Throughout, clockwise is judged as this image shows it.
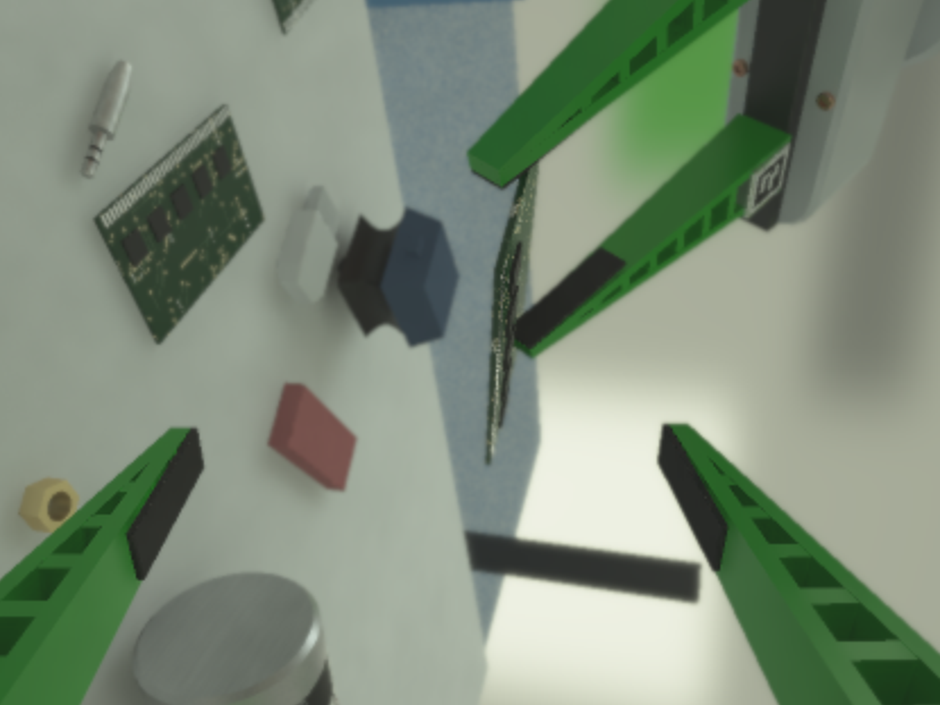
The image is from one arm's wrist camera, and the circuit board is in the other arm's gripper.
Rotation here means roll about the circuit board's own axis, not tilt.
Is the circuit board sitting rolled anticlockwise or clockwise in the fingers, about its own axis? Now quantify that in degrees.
10° clockwise
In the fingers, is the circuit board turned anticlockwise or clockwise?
Clockwise
